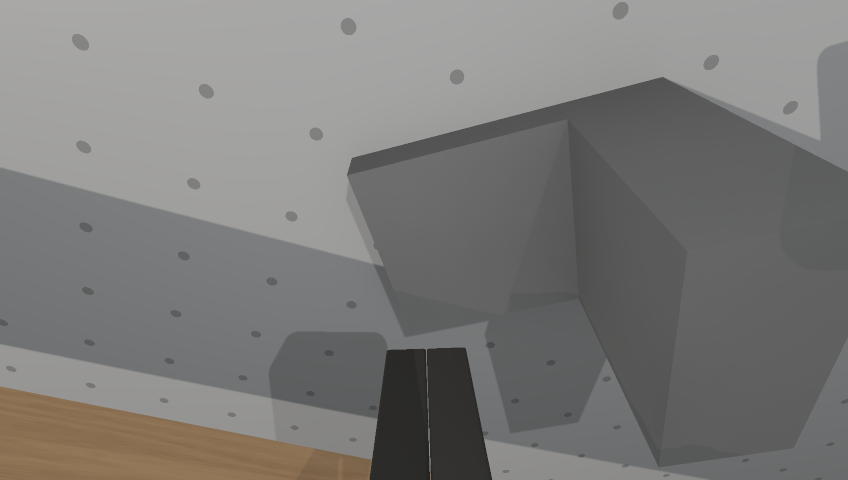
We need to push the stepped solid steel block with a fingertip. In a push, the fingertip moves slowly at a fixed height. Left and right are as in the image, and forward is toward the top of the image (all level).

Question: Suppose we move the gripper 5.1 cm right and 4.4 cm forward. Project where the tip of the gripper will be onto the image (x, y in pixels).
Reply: (722, 207)

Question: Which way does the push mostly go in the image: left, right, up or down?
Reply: right

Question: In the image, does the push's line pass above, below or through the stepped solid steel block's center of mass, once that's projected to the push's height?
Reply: Above it

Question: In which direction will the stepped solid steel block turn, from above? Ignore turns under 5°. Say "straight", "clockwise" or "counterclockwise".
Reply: clockwise

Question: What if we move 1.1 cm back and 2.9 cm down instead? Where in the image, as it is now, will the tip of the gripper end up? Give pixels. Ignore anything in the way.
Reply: (424, 315)

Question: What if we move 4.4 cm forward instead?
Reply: (428, 211)
